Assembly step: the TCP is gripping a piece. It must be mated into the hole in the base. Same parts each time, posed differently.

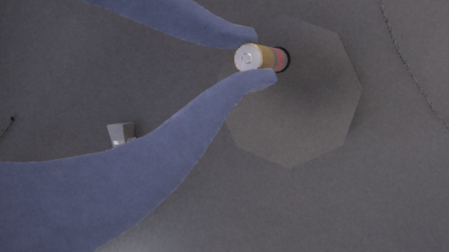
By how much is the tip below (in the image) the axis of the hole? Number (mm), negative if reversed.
+0.2

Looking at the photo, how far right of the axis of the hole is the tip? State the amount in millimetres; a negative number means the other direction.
-0.4
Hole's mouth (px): (277, 59)
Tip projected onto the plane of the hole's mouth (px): (277, 60)

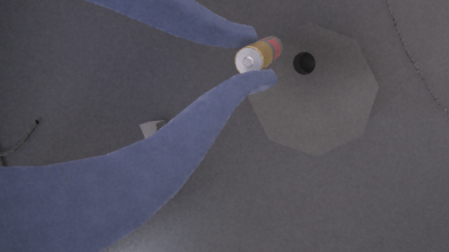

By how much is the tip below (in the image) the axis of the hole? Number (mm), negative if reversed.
-8.0

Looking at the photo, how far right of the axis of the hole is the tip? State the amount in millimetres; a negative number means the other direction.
-11.3
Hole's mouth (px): (304, 63)
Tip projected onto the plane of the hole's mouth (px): (283, 48)

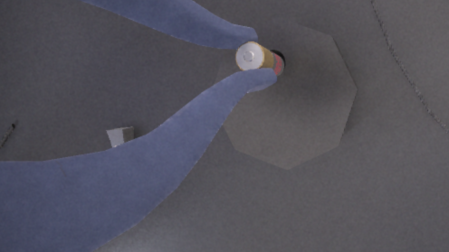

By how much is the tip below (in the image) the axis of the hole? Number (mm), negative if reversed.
+1.5

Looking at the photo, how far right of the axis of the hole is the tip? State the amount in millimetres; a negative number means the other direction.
+0.9
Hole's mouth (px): (273, 62)
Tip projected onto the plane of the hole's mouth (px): (274, 66)

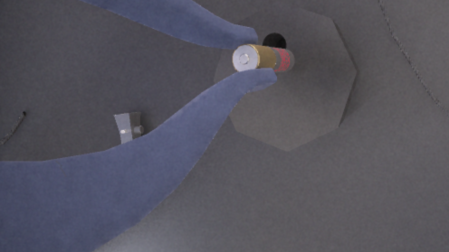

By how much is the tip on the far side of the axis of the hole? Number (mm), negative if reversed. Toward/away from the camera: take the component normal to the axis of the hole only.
-7.6

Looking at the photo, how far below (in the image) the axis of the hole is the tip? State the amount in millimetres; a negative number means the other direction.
+6.0
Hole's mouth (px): (274, 45)
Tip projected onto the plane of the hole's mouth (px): (287, 60)

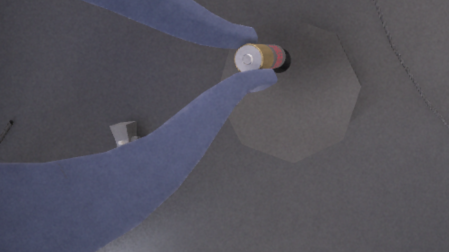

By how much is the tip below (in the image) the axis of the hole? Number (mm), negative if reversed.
-2.0

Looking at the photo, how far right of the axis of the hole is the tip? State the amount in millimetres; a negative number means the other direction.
-0.5
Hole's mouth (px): (278, 60)
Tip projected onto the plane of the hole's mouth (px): (277, 56)
